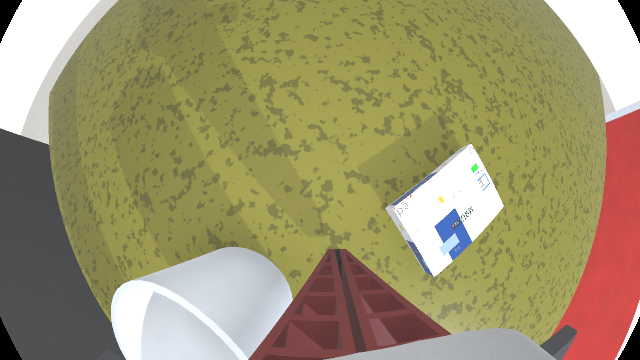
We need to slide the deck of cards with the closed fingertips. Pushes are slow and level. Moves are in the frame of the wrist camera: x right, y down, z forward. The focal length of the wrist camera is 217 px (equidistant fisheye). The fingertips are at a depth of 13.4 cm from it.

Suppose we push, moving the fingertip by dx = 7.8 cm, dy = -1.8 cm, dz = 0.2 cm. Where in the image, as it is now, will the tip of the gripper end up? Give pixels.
[443, 226]

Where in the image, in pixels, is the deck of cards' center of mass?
[451, 207]

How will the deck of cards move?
It slides, and turns counterclockwise by about 5° (seen from above).

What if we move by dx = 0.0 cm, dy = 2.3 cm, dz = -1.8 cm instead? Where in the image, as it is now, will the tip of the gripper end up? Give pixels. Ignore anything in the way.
[338, 302]
